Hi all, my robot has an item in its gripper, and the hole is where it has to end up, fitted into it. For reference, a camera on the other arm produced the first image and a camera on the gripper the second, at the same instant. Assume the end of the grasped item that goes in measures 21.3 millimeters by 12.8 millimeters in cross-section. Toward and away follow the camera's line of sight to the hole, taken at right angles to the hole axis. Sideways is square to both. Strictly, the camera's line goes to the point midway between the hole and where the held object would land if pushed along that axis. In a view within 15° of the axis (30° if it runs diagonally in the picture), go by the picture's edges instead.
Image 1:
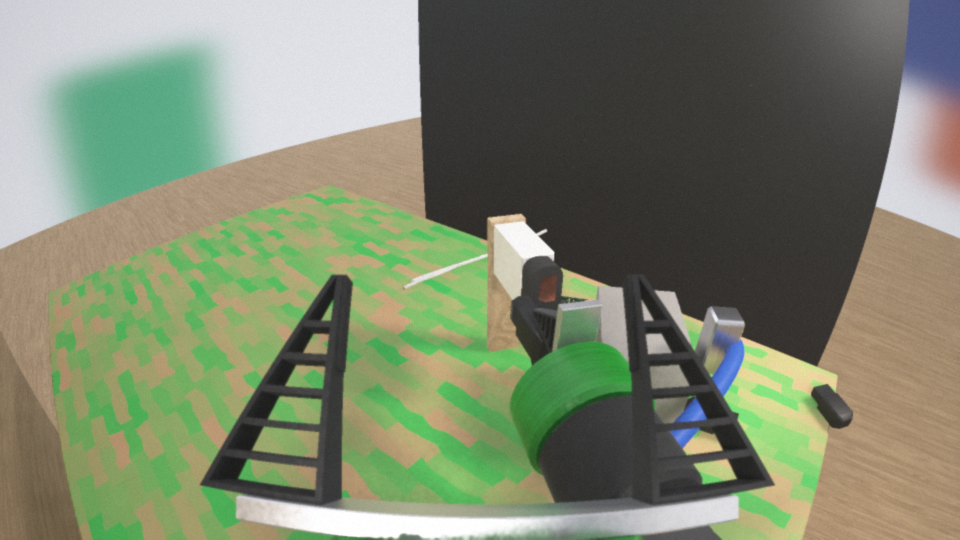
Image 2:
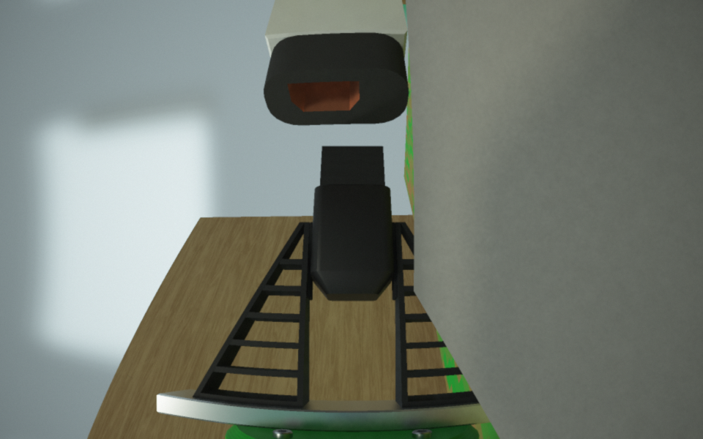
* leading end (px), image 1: (518, 308)
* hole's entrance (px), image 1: (547, 289)
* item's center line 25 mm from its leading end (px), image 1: (531, 327)
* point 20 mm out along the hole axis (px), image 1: (559, 303)
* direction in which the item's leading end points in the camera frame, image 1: [-0.30, -0.45, 0.84]
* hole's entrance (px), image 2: (324, 97)
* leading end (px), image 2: (352, 155)
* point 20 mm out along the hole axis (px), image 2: (321, 147)
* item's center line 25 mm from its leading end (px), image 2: (352, 218)
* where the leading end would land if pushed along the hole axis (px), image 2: (352, 143)
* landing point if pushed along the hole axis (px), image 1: (515, 304)
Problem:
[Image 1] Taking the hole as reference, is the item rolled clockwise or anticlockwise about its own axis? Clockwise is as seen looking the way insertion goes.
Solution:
clockwise
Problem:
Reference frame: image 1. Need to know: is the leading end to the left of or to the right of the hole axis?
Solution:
left
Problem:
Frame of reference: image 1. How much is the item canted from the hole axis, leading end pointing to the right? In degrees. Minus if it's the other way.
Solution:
0
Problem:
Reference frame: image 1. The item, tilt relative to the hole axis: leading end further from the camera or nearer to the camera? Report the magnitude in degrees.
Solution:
0 degrees
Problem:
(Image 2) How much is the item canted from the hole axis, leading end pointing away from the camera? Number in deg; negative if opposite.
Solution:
0
